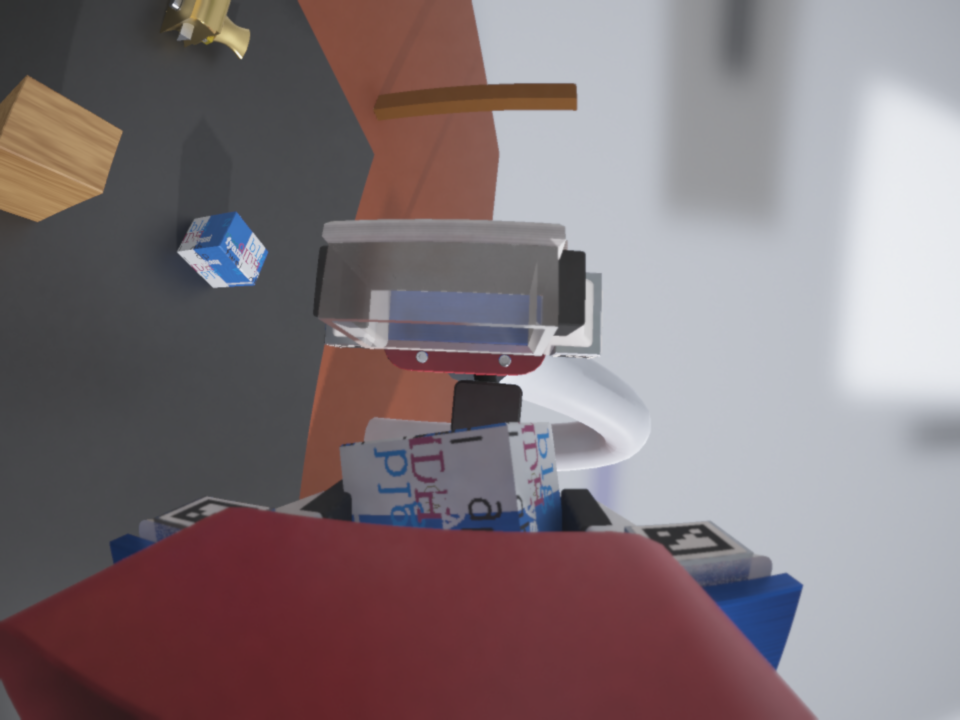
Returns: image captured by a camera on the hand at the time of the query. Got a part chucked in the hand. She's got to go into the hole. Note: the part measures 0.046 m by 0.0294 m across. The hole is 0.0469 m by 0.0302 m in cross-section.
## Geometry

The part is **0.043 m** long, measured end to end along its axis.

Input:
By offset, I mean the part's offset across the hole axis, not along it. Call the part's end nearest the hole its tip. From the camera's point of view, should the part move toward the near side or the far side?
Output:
Toward the far side.

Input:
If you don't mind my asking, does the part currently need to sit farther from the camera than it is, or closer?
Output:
farther

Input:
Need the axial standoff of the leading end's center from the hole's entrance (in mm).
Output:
25 mm

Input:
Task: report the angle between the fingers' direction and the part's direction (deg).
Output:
80°

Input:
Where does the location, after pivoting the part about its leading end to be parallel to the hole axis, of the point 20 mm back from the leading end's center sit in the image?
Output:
(441, 512)

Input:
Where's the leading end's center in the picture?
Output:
(445, 434)

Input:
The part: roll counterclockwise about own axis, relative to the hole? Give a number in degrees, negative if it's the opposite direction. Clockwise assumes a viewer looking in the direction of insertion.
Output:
+24

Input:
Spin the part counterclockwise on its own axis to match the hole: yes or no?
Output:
No

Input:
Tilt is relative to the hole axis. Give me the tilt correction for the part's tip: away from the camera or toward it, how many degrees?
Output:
Toward the camera, 4°

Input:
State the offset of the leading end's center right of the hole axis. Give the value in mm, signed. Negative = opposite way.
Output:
+2

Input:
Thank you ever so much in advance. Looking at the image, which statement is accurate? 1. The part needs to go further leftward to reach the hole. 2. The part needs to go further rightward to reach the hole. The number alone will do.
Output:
1

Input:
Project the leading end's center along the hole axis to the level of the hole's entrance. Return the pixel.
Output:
(451, 336)

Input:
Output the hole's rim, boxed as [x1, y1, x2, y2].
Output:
[341, 323, 536, 352]

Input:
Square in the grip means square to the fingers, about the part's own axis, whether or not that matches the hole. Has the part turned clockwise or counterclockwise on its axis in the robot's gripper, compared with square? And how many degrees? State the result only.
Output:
Counterclockwise, 24°

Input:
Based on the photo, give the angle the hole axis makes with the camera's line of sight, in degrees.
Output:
79°

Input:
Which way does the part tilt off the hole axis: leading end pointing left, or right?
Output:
Left

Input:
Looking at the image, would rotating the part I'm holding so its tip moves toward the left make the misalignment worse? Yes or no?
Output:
Yes

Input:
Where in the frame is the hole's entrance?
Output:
(443, 338)

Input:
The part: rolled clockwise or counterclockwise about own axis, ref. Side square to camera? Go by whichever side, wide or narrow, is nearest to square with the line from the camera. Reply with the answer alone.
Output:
Counterclockwise

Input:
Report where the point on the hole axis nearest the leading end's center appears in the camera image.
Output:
(437, 433)

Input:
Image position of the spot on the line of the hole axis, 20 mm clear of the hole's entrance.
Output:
(438, 413)

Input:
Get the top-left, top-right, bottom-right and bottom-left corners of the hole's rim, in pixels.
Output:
(341, 323), (536, 330), (527, 352), (374, 345)

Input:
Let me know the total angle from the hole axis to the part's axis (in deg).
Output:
10°
